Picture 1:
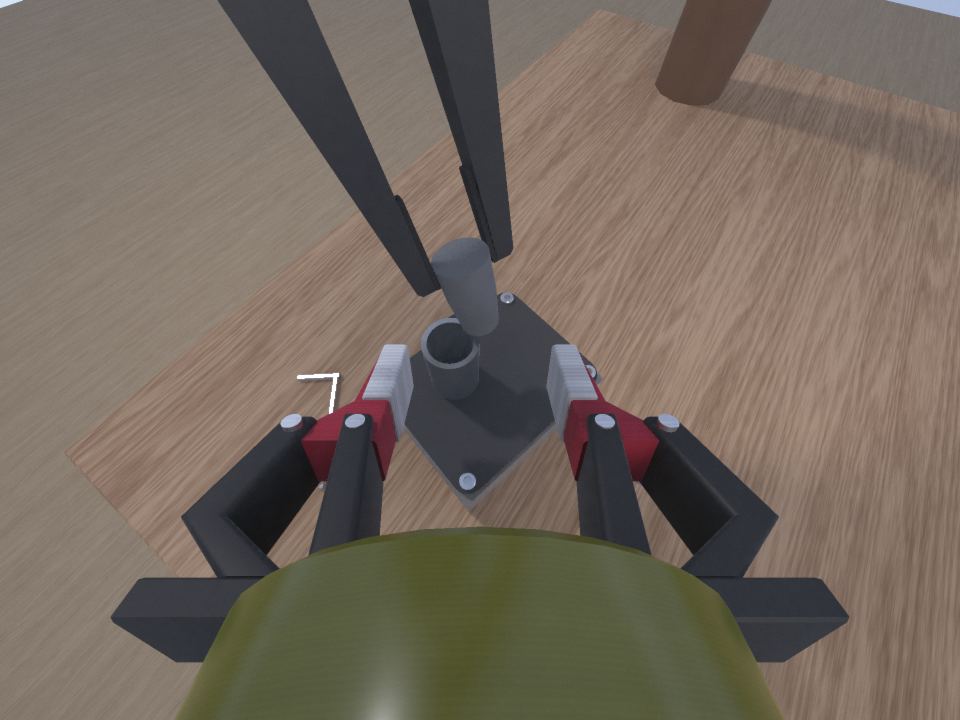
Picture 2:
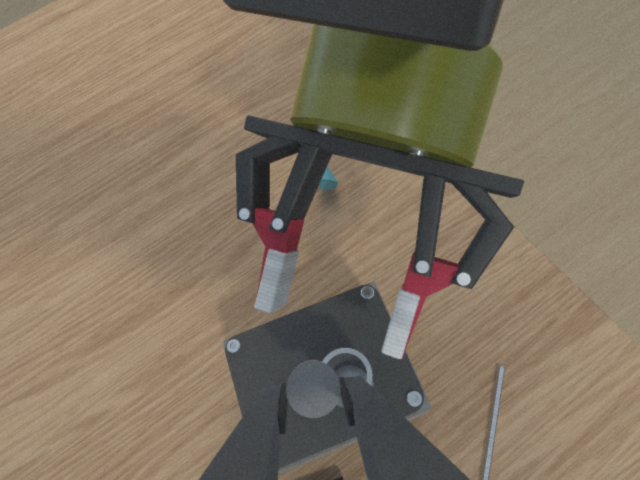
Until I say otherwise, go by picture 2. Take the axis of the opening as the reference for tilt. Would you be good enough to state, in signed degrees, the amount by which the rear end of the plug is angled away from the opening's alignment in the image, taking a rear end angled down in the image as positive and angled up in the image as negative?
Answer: +13°

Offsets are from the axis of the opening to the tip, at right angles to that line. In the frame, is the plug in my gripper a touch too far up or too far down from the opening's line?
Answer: down

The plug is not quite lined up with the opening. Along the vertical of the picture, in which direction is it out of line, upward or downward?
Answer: Downward

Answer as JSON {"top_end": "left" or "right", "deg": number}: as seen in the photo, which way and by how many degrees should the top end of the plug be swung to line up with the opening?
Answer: {"top_end": "left", "deg": 8}

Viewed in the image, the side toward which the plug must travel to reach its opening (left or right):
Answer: Right

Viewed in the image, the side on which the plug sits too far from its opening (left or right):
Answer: Left

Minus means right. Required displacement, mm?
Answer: -13.3 mm
